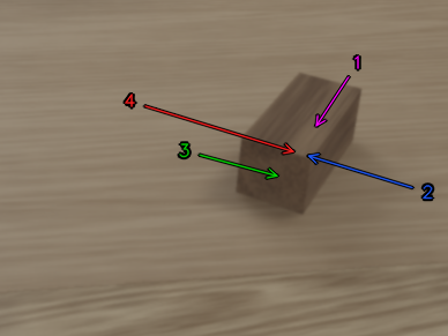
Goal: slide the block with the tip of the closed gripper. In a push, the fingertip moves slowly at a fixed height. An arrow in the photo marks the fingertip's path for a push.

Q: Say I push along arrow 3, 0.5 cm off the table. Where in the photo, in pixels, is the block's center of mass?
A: (301, 138)

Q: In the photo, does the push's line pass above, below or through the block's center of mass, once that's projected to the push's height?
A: Below it

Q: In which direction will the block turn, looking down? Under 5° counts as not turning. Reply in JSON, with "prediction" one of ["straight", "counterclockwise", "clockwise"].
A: {"prediction": "counterclockwise"}
